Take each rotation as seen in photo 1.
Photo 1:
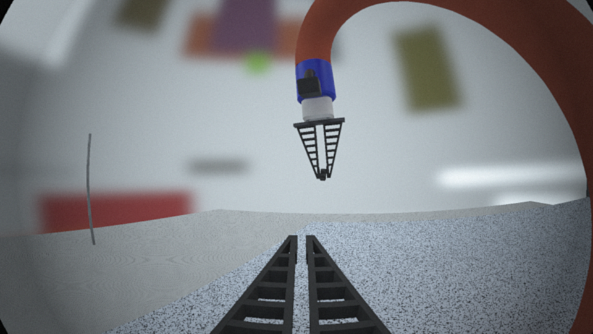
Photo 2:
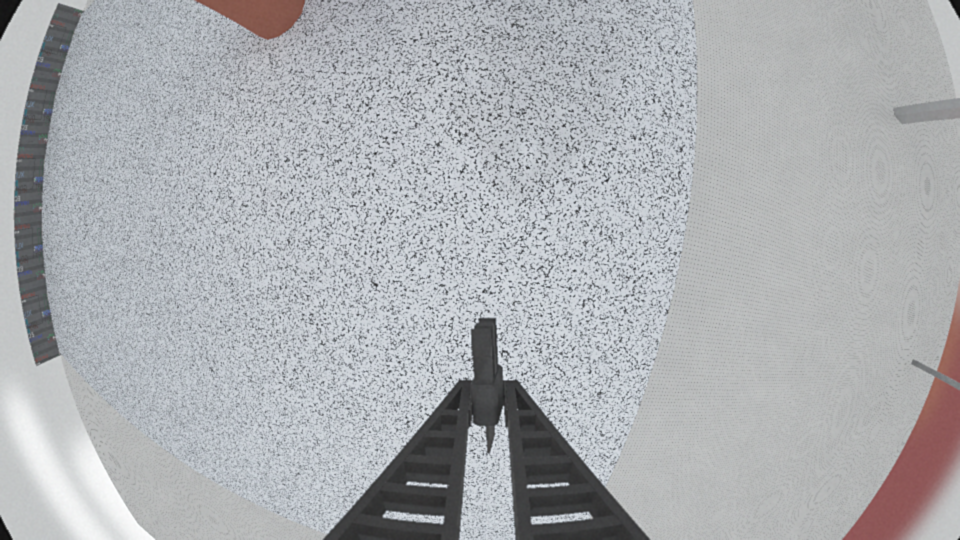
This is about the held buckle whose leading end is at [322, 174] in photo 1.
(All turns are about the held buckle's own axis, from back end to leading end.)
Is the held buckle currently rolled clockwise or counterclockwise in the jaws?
Clockwise
